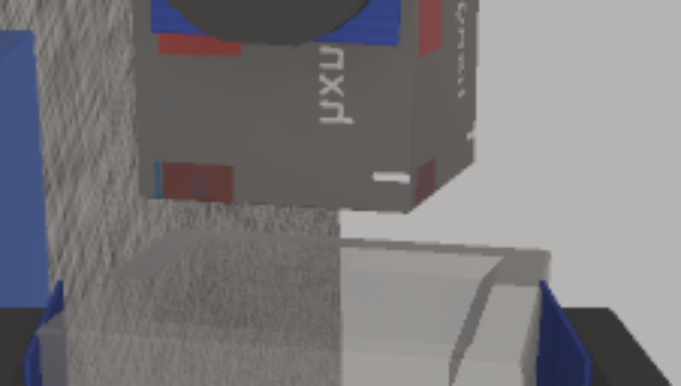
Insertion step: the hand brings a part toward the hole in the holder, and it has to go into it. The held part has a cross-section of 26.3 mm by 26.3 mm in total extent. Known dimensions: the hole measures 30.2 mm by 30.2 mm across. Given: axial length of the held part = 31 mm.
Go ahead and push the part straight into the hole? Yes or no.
No. Roll the part 7 degrees counterclockwise, as seen from its back end. Then slide it straight in.

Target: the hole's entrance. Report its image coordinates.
[319, 285]

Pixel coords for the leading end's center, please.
[314, 179]

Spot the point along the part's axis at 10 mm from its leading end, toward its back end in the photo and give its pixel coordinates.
[314, 78]

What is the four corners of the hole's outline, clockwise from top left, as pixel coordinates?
[130, 314], [213, 243], [482, 259], [451, 337]

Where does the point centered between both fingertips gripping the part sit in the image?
[306, 24]

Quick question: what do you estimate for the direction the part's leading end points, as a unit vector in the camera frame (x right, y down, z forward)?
[0.02, 0.95, 0.31]

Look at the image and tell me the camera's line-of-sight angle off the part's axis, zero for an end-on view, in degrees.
79 degrees

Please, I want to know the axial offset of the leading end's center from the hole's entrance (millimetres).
10.6 mm

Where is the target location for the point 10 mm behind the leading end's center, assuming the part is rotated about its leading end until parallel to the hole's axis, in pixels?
[316, 78]

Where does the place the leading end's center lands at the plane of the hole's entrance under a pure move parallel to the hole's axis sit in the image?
[313, 283]

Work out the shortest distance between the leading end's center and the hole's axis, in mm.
1.0 mm
